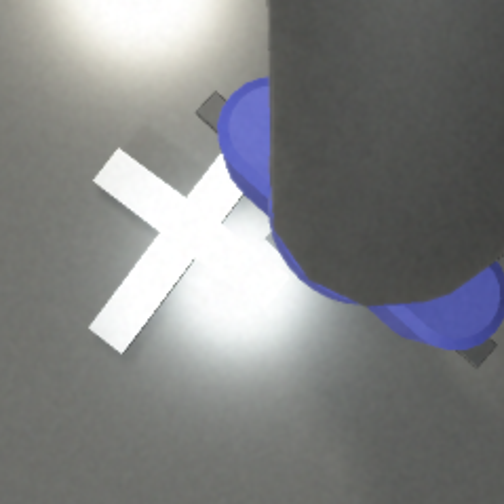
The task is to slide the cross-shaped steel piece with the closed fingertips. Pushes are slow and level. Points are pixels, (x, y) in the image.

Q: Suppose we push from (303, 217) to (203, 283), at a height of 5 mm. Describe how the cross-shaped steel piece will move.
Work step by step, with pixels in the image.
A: In the image, it goes mostly left.
The center of mass is at (191, 228).
The push's line passes below the center of mass.
Pushing left, below the center of mass, turns it clockwise.
Answer: It slides, and turns clockwise by about 35° (seen from above).
